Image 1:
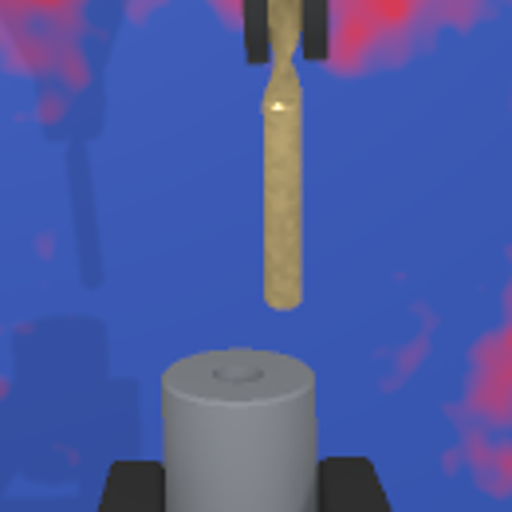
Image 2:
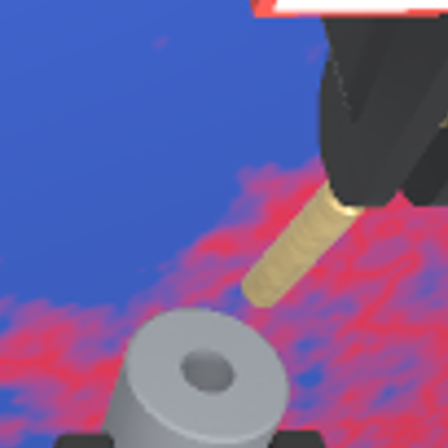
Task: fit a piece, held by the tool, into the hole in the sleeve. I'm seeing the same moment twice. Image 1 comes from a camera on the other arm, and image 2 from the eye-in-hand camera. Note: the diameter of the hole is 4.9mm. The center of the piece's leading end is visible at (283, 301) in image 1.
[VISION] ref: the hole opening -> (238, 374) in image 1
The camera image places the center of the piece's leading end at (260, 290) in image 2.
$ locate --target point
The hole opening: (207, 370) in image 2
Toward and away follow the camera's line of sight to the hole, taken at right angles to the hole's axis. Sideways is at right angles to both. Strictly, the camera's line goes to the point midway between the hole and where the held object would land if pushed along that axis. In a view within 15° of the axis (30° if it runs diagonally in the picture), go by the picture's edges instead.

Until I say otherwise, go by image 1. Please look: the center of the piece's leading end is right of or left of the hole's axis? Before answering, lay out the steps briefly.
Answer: Leading end at (283, 301), hole at (238, 374)
Gap along the axis ≈ 5.7 mm
Pushed straight in, it lands at (283, 355)
Its miss has a component of 46.0 px right
Scale that way ≈ 10.14 px/mm
Offset = 46.0 / 10.14 = 4.5 mm
Answer: Right
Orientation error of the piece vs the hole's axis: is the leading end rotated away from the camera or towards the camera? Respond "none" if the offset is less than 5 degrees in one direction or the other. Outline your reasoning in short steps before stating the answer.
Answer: If it were straight, the piece would be seen about 72° from end-on
It's seen about 54° from end-on
Its back end leans 72 - 54 = 18° towards the camera, so its leading end points away from the camera
Answer: Away
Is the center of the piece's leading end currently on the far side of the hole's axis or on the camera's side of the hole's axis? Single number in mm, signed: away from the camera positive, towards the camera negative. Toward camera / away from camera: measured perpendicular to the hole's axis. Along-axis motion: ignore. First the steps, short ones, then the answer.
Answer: Image 1: leading end at (283, 301), hole at (238, 374)
Image 2: leading end at (260, 290), hole at (207, 370)
Let g be the gap along the axis, d the offset away from image 1's camera, and s the offset to the right in image 1
s ≈ 4.5 mm
In image 1 it looks 7.1 mm out along the axis: 0.94 g + 0.35 d - 0.01 s = 7.1
In image 2 it looks 8.7 mm out along the axis: 0.61 g + 0.7 d + 0.36 s = 8.7
Solving: g = 5.7 mm, d = 5.2 mm
Answer: 5.2
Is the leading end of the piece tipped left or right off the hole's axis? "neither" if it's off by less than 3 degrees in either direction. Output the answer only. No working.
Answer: neither
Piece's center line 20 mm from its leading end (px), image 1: (282, 127)
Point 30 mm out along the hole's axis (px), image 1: (231, 71)
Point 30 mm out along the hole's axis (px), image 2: (292, 153)
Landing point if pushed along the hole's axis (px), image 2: (245, 326)
